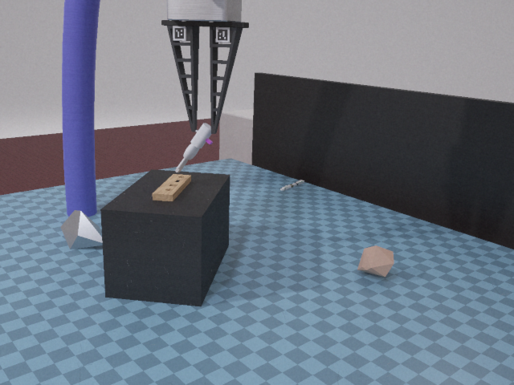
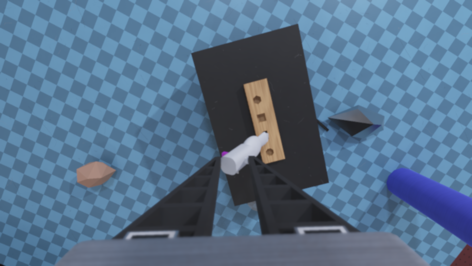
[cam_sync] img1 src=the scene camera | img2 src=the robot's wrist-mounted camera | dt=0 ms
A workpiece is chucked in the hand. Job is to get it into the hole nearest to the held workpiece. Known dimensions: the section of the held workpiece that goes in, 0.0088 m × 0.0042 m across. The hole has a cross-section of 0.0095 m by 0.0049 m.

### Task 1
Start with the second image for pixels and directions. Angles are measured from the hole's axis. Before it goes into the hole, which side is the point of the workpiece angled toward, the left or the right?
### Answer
It's angled toward the right.
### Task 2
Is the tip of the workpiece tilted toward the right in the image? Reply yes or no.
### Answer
yes
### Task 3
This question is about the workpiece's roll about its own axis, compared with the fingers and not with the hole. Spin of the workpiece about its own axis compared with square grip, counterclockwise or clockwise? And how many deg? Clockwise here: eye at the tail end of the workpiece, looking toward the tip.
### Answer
Can't tell exactly from this view: somewhere between 10° clockwise and 19° counterclockwise. I'd look again from closer, or from another side.
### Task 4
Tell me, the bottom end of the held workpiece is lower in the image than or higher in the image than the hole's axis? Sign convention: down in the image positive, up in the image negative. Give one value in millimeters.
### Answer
-1.8
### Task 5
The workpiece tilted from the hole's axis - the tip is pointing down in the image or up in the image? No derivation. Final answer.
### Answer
up
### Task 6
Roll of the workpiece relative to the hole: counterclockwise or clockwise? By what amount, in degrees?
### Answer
Hard to tell from this view: probably between 24° clockwise and 5° counterclockwise. A closer look or another angle would help.
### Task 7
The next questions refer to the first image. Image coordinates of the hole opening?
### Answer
[177, 181]
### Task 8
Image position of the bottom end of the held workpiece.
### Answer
[177, 171]
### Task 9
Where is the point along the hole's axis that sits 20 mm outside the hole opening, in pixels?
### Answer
[177, 165]
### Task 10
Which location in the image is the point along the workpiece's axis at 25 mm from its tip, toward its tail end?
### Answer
[187, 156]
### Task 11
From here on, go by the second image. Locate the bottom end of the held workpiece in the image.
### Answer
[267, 136]
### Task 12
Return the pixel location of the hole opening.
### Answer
[265, 135]
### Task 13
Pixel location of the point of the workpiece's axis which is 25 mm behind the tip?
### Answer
[255, 144]
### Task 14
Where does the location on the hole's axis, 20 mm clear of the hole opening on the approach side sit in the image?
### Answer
[268, 139]
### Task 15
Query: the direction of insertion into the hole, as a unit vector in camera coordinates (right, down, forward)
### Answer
[-0.01, -0.19, 0.98]
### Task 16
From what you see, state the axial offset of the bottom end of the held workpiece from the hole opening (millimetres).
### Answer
12.7
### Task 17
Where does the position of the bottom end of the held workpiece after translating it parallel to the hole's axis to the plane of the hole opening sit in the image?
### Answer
[265, 133]
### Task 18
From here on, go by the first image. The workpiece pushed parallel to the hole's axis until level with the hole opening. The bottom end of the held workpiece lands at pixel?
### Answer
[177, 181]
